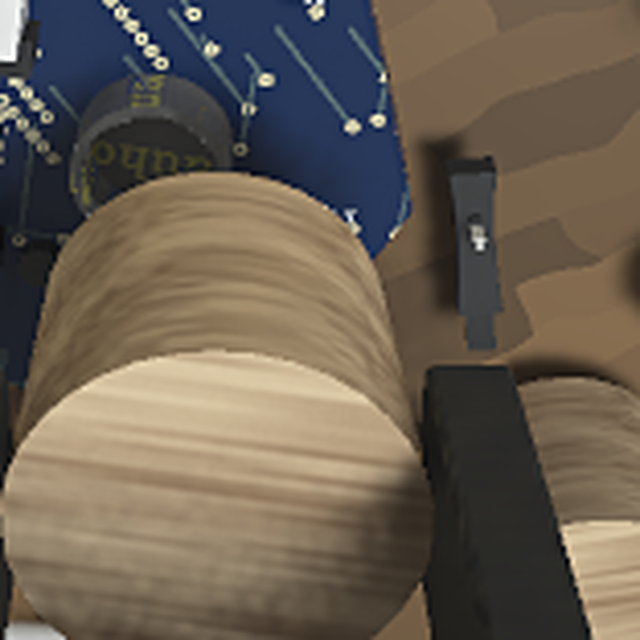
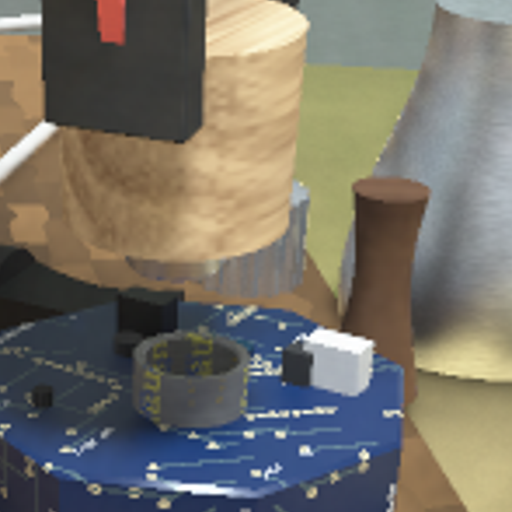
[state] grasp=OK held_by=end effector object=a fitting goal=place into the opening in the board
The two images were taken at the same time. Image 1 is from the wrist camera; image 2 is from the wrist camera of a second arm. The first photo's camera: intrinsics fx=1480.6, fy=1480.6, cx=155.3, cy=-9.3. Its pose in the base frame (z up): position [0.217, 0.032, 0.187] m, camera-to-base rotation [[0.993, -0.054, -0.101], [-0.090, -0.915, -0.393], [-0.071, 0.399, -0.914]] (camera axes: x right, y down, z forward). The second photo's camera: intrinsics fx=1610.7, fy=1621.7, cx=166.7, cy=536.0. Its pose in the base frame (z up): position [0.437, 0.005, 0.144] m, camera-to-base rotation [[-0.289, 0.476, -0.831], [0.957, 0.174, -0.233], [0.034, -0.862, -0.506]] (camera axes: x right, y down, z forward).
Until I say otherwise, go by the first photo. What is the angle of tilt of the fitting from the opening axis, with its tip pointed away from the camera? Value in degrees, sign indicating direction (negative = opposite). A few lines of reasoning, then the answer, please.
Tip at [213, 276]
30 mm back along its center line: [215, 469]
If it were straight, that would be at [201, 468]
The difference has a component of 1.2 px closer to the camera
At about 8.78 px/mm, that's 1.2 / 8.78 = 0.1 mm
Its tail end leans asin(0.1 / 30) = 0° that way
So: 0

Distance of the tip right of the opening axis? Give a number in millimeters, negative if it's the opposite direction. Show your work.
Tip at [213, 276], opening at [150, 178]
Gap along the axis ≈ 19.0 mm
Pushed straight in, it lands at [219, 185]
Its miss has a component of 69.4 px right
Scale that way ≈ 8.34 px/mm
Offset = 69.4 / 8.34 = 8.3 mm
So: 8.3

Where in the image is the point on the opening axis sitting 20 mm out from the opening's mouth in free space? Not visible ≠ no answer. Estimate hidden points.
[136, 274]

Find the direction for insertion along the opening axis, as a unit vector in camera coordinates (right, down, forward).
[0.07, -0.40, 0.91]

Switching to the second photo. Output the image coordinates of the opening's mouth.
[192, 355]

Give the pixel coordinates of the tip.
[174, 262]

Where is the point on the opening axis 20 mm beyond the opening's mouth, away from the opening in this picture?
[197, 240]

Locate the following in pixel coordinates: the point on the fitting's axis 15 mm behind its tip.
[176, 169]

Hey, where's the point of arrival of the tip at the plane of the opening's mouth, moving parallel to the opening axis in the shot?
[170, 373]
